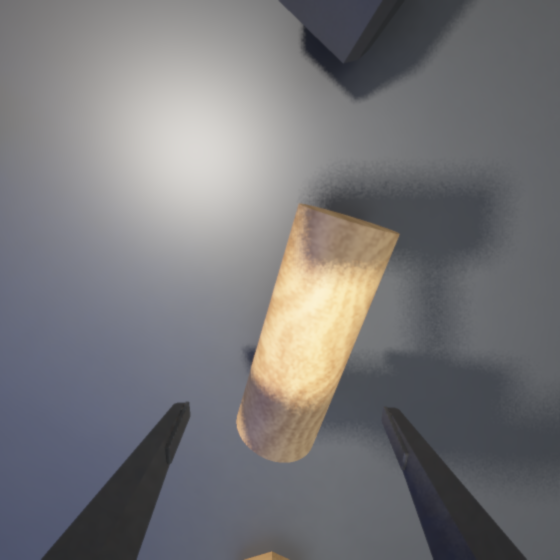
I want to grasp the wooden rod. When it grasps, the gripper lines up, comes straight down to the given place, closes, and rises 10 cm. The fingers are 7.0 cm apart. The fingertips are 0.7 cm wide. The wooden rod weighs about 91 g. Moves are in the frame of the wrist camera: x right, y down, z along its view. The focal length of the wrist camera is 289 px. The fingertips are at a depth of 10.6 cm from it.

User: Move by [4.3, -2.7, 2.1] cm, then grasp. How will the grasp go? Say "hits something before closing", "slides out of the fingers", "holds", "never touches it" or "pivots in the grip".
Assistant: hits something before closing
